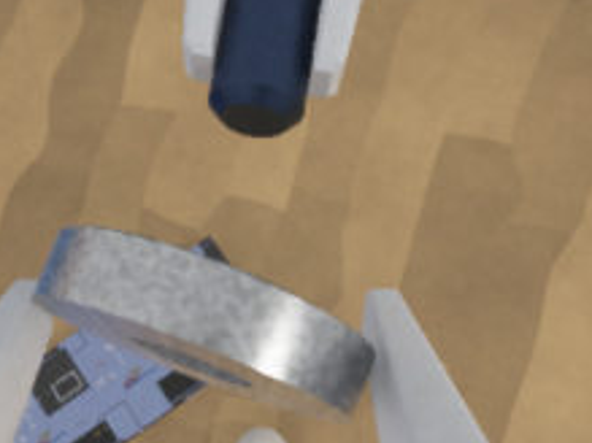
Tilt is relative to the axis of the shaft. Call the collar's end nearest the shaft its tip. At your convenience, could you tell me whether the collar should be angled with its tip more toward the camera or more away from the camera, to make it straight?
Away
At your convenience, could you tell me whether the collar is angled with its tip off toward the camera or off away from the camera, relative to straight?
Toward
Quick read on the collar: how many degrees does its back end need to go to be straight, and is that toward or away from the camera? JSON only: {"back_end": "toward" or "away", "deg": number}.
{"back_end": "toward", "deg": 4}
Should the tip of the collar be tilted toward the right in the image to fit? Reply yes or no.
no
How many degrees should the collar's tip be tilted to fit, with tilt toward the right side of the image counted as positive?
-12°
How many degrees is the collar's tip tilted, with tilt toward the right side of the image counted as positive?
12°
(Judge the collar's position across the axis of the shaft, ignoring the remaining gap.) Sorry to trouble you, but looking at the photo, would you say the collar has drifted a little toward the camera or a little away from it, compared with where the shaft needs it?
toward
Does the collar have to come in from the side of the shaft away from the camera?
No
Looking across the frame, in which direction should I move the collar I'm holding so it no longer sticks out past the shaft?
To the right.
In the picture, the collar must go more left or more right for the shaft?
More right
